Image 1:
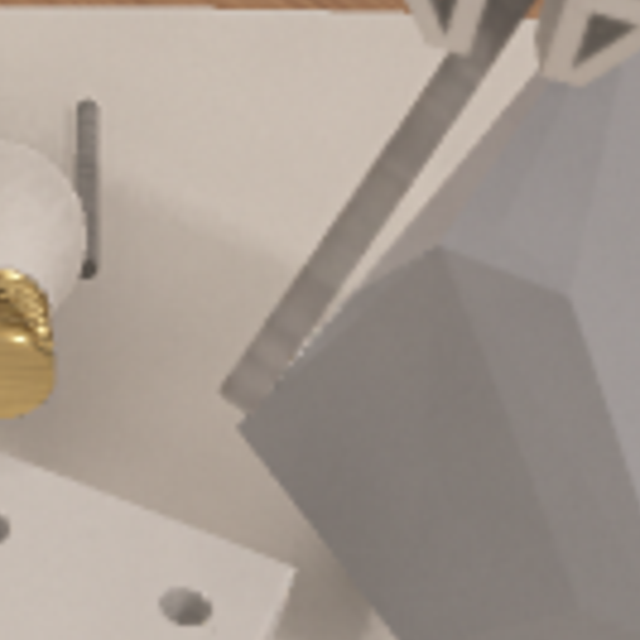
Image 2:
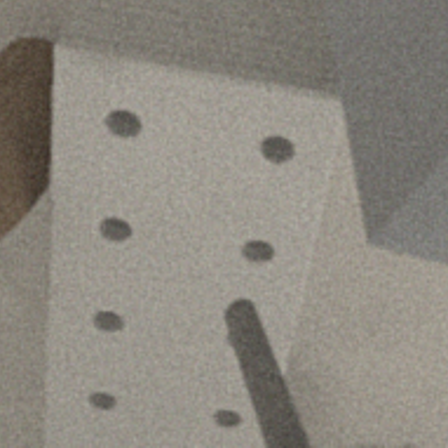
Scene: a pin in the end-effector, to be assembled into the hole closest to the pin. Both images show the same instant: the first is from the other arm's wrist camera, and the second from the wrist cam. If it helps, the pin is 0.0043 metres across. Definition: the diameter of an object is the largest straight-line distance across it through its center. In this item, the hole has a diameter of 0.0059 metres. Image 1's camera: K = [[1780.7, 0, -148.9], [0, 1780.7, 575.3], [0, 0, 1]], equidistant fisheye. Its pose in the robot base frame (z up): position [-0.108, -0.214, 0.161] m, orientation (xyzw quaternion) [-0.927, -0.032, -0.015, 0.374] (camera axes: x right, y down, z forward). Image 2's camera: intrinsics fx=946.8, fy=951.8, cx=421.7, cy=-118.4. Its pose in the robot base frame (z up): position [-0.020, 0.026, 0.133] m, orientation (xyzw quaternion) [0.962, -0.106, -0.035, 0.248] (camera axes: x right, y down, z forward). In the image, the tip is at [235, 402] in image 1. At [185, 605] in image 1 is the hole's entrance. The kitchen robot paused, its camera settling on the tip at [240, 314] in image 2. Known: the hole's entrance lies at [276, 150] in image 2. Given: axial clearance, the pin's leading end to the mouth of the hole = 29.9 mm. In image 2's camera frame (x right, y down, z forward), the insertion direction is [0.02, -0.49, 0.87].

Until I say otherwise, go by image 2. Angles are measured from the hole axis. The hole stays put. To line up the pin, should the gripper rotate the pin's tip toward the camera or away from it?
Rotate the tip 30° toward the camera.
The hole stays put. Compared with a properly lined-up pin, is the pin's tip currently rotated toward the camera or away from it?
The tip is rotated 30° away from the camera.
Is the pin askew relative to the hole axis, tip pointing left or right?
left
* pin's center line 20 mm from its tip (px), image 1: [348, 239]
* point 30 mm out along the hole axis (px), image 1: [239, 401]
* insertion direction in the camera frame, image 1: [-0.05, 0.69, 0.72]
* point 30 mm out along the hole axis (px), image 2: [243, 313]
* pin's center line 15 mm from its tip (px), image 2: [262, 374]
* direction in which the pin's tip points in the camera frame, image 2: [-0.35, -0.05, 0.93]
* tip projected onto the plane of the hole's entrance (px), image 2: [274, 151]
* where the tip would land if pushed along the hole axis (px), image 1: [181, 606]
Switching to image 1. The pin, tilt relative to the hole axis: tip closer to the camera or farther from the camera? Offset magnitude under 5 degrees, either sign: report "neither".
closer
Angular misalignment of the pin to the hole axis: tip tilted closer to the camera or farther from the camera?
closer
